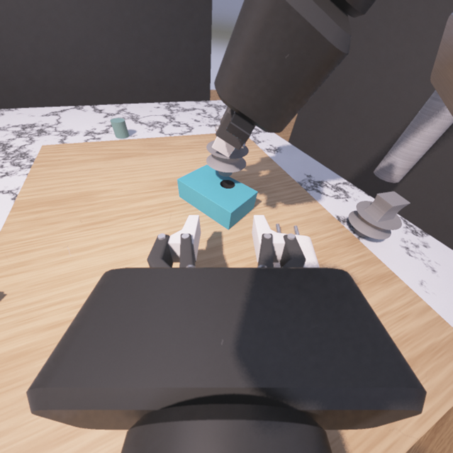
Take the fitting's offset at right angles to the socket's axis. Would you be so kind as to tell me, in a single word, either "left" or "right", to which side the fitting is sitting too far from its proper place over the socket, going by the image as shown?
left

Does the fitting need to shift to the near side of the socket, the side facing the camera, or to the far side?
near

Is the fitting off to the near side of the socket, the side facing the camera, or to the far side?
far

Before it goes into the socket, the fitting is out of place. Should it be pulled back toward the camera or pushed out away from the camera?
Pulled back
